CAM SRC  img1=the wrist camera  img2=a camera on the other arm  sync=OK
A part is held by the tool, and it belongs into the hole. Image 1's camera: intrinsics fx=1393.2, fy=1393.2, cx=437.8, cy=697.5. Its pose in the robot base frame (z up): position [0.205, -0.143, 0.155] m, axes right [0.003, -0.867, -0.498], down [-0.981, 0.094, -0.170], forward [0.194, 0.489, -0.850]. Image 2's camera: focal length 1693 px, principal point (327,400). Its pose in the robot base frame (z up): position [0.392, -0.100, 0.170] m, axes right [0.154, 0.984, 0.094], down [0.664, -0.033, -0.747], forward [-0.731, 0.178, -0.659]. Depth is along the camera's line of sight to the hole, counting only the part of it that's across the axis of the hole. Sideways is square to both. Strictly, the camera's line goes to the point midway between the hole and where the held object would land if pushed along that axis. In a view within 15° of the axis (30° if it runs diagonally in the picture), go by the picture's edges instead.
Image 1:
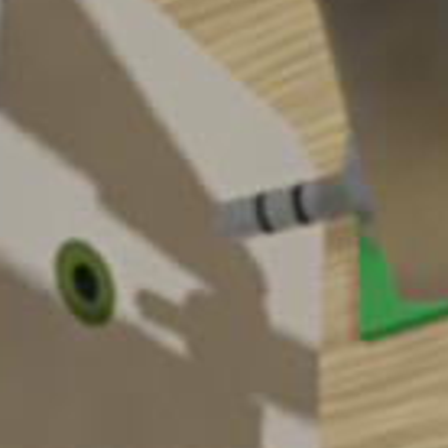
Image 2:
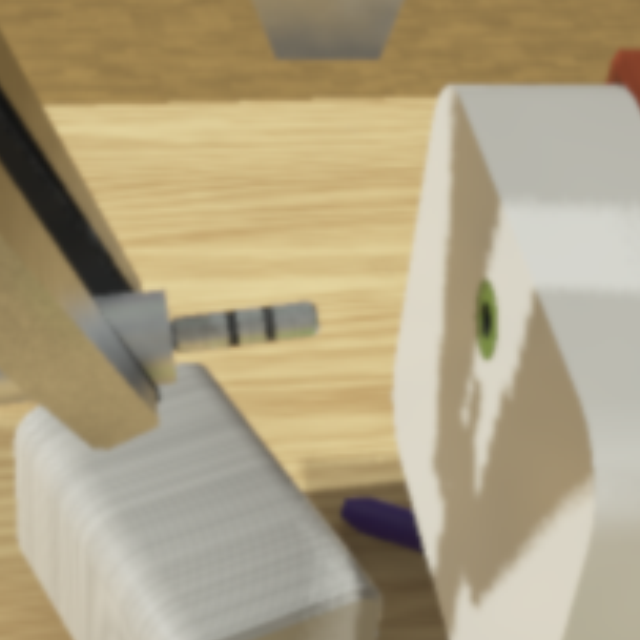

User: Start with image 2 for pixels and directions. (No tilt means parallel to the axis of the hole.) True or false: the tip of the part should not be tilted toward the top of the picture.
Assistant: True
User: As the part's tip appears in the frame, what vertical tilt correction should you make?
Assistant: Tip tilted down
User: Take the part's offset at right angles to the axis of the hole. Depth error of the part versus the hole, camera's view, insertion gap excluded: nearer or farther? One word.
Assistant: nearer
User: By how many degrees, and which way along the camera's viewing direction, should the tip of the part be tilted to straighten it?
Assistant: 4° away from the camera
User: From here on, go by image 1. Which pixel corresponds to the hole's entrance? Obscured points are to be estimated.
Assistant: (85,282)
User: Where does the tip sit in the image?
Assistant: (222,223)
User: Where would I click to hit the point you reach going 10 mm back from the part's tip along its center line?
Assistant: (325,199)
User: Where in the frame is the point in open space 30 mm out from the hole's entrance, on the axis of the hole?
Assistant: (355,195)
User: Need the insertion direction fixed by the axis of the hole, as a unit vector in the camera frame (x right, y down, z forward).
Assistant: [-0.87, 0.09, 0.49]
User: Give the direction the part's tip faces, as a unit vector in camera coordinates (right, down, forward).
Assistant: [-0.92, 0.08, 0.38]
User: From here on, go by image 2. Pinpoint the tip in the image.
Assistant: (317,317)
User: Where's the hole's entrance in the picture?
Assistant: (486,319)
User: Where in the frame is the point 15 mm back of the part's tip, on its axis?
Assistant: (160,337)
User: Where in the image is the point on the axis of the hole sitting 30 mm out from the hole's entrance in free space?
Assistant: (180,327)
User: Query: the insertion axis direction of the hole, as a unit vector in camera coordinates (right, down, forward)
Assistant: [0.98, -0.03, 0.18]
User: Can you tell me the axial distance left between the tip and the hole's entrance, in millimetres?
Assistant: 17.0 mm
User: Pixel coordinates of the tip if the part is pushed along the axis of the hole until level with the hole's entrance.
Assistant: (489,313)
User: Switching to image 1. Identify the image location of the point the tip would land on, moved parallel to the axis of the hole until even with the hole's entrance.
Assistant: (76,271)
